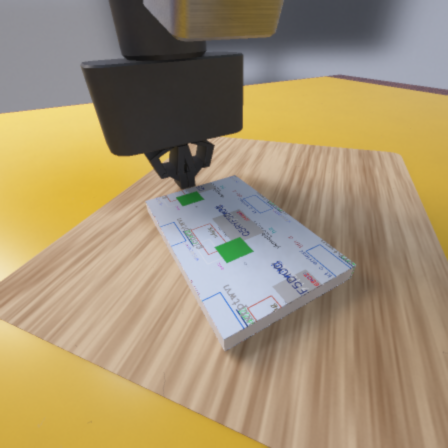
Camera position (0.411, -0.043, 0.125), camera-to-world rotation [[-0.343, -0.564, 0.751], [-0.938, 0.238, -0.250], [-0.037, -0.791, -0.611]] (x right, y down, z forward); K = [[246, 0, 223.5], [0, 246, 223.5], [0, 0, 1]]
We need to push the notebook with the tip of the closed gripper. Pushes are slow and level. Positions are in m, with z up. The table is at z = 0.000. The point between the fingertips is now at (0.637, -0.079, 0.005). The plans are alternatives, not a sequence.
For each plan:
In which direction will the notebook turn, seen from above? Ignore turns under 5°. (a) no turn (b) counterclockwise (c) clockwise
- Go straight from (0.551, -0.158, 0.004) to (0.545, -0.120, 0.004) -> a
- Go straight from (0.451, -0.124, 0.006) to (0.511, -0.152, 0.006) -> b
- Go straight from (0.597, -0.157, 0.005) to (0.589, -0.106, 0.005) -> b
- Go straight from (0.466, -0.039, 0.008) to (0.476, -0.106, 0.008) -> b
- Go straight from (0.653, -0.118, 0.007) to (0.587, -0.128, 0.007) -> c
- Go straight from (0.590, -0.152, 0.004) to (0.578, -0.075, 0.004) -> b
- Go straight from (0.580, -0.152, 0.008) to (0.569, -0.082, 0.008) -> b
